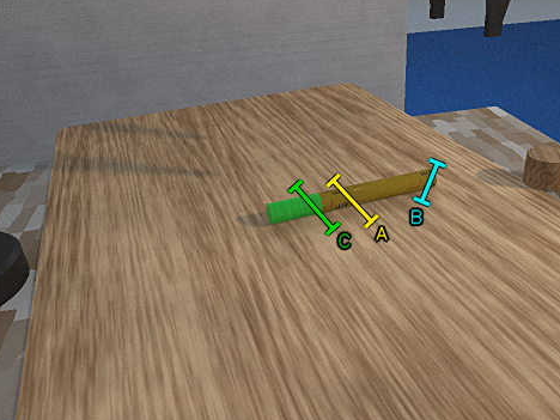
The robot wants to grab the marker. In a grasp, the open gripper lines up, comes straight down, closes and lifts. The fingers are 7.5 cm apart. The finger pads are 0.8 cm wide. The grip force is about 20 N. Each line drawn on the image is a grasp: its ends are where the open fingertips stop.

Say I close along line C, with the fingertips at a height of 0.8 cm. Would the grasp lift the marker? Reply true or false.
true
